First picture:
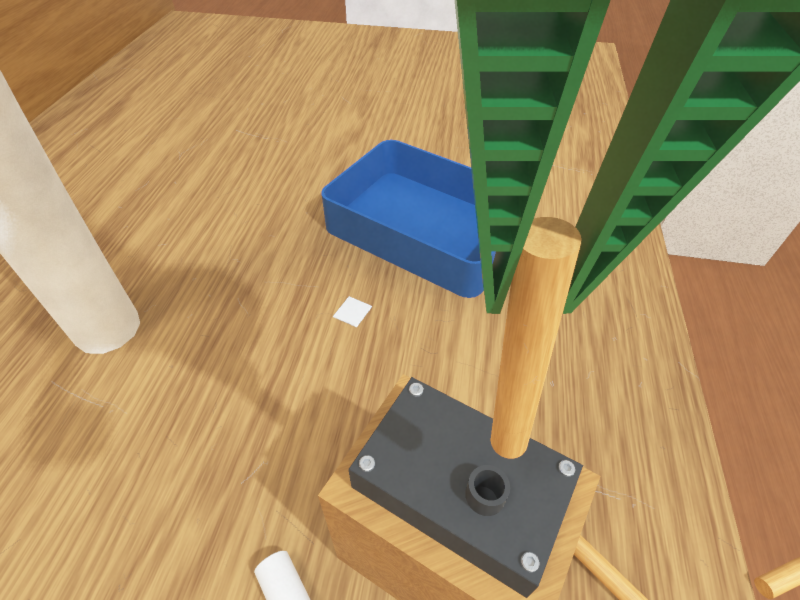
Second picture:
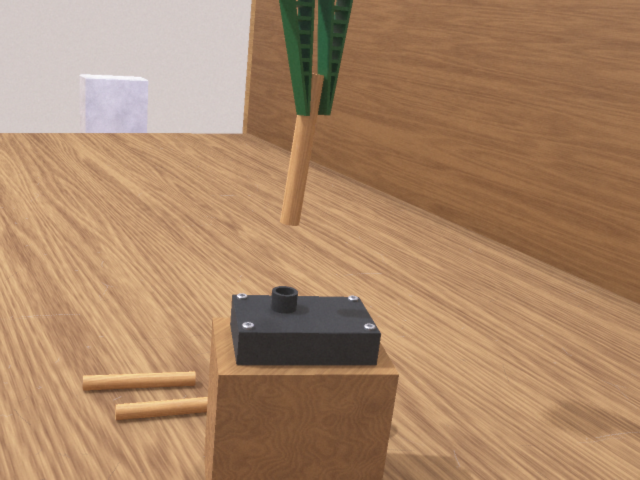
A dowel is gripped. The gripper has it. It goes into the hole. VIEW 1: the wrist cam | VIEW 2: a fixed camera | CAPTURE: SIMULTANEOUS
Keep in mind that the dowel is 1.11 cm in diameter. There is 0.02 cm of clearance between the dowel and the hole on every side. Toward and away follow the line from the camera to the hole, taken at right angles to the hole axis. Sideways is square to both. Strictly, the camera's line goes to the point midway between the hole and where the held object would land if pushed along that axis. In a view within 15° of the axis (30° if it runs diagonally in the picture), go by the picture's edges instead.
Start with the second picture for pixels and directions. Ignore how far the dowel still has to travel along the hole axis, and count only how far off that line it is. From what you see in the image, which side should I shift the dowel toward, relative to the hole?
The right

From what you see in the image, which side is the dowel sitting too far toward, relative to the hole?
The left

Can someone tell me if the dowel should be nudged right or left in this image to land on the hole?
It should be nudged right.

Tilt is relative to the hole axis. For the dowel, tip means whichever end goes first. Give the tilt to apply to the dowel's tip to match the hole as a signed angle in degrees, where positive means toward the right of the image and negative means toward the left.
+4°

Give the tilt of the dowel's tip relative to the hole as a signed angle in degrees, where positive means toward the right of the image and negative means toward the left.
-4°

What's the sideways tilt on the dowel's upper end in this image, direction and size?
Right, 4°

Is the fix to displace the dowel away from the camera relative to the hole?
No

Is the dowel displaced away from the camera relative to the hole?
Yes

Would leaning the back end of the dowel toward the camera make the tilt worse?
No
